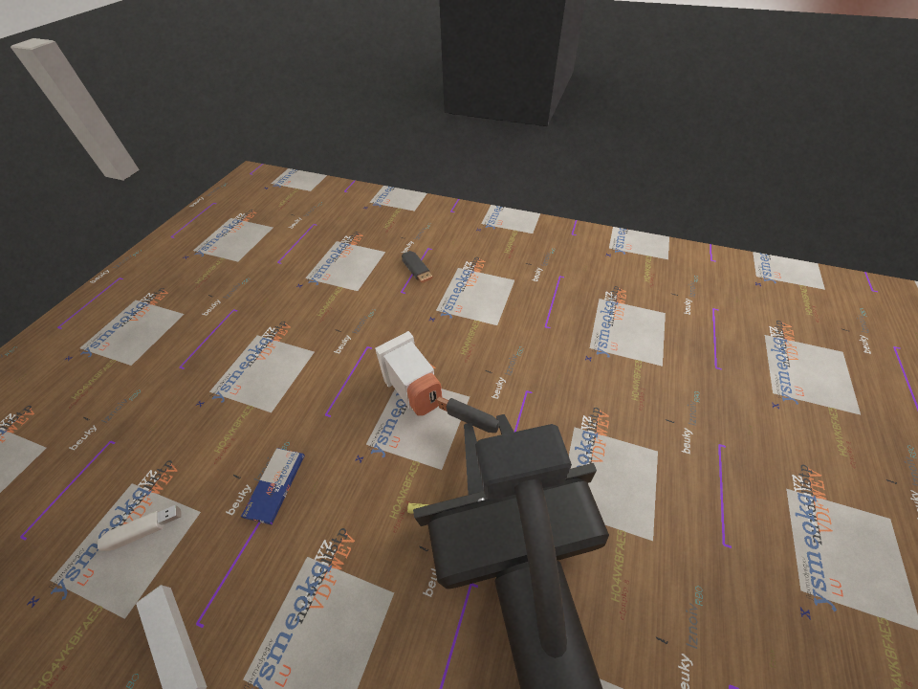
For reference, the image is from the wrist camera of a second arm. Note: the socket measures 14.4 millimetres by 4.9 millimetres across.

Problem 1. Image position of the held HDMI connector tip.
(439, 401)
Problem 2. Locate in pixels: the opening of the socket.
(433, 396)
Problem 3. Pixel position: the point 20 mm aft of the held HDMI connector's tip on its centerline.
(462, 411)
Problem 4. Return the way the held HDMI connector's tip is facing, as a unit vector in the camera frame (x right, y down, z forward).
[-0.88, -0.34, 0.32]
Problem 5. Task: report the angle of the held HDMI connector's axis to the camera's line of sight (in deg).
71.6°
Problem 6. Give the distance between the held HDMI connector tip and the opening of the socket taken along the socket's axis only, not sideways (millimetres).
6.3 mm
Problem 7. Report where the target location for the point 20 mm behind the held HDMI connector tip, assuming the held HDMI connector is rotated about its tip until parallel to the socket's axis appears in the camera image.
(453, 420)
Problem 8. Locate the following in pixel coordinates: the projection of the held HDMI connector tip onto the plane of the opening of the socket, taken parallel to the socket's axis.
(434, 395)
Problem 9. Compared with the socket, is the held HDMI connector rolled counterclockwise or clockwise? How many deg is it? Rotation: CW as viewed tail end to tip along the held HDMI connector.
counterclockwise, 4.9°
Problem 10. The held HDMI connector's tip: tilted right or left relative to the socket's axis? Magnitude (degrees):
left, 27.0°
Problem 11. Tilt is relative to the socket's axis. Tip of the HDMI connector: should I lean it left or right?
Right.
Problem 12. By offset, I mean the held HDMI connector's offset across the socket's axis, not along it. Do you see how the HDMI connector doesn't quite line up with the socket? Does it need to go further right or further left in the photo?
It needs to go further left.
